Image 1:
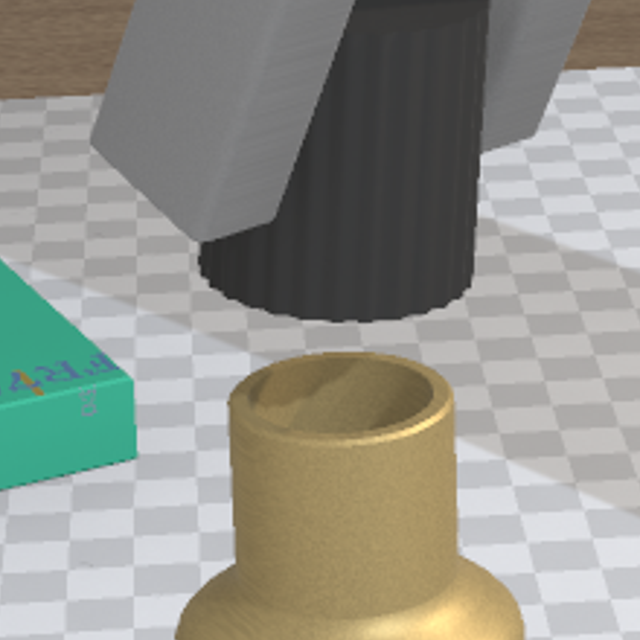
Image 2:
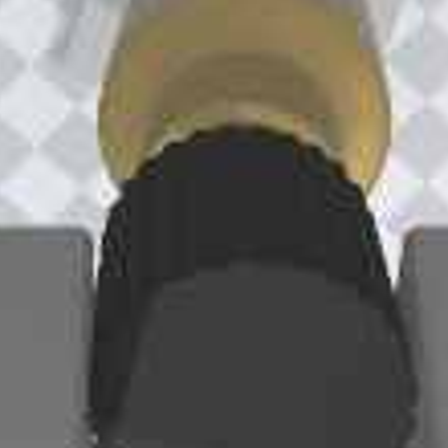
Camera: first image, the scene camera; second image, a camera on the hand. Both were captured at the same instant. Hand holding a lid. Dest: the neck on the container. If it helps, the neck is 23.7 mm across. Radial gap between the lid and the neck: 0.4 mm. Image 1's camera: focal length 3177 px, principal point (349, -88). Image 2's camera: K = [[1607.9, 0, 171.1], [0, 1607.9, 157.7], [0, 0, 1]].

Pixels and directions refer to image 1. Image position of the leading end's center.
(335, 269)

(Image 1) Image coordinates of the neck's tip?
(340, 394)

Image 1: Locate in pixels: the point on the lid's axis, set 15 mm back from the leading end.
(342, 132)

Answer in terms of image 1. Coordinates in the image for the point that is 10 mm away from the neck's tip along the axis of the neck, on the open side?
(337, 304)

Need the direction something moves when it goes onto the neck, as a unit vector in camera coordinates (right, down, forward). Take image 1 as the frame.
[0.03, 0.96, 0.26]

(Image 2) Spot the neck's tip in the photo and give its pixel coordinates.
(240, 203)

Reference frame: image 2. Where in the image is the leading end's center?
(239, 252)

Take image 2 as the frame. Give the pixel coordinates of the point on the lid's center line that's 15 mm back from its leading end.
(245, 324)

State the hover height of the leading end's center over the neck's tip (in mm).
13.9

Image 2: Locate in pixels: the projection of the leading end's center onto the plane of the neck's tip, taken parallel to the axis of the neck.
(241, 203)

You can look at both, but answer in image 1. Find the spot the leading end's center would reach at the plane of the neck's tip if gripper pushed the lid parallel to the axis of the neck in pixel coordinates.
(340, 394)

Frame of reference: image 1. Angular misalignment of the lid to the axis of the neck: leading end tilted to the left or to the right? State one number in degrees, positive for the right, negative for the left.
-5
